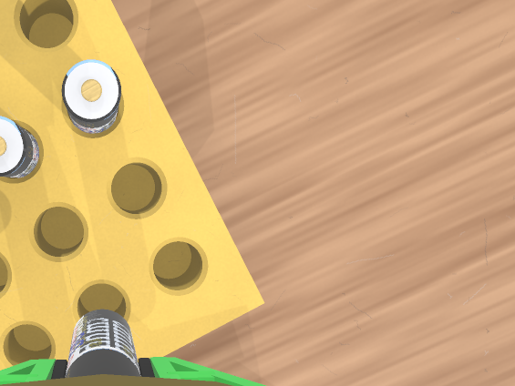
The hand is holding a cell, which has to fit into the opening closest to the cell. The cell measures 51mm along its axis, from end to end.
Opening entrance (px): (101, 308)
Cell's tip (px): (102, 337)
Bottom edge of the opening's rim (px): (101, 332)
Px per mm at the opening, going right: 3.3
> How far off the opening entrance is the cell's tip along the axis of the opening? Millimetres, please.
Can't tell exactly when looking along the axis: probably 24 to 43 mm. A side view would help.
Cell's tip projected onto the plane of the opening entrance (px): (101, 305)
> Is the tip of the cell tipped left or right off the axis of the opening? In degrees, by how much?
0.0 deg
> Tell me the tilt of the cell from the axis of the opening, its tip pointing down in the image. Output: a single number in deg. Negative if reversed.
0.0
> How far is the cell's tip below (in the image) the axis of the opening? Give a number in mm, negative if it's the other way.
-0.8
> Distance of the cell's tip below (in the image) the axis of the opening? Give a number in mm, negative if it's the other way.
-0.8
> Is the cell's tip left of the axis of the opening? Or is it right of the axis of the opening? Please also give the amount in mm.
0.0 mm
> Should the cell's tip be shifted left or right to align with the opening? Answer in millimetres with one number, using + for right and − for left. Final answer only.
0.0
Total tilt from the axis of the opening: 0.0 deg
